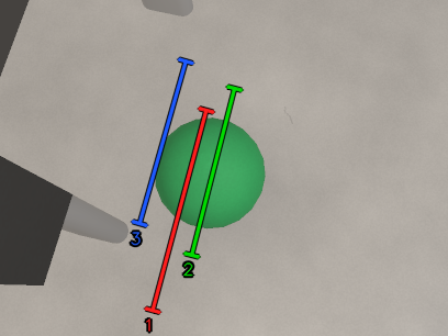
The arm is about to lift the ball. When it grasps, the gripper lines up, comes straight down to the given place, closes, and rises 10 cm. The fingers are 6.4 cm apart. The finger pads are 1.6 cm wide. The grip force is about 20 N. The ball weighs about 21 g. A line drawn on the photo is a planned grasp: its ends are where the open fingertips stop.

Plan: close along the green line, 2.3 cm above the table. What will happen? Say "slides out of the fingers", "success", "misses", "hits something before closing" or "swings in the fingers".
success
